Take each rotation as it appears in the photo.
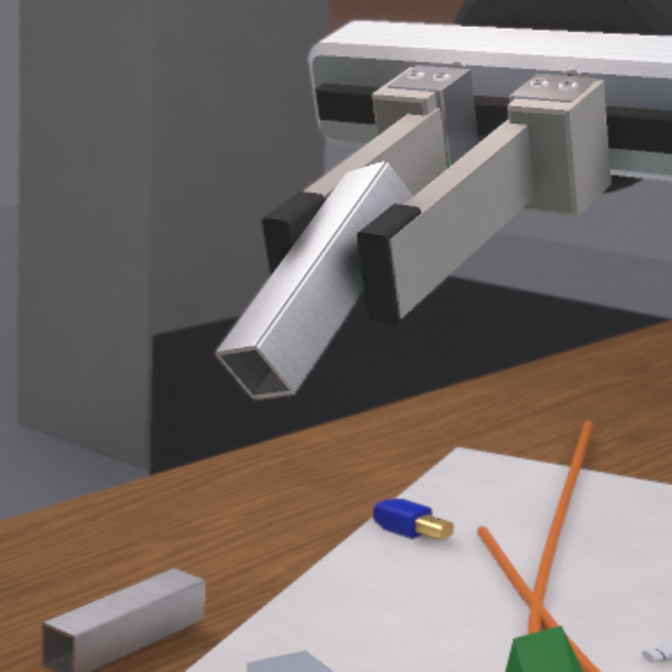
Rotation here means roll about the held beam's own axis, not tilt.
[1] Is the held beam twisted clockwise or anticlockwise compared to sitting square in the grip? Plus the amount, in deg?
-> Anticlockwise, 23°
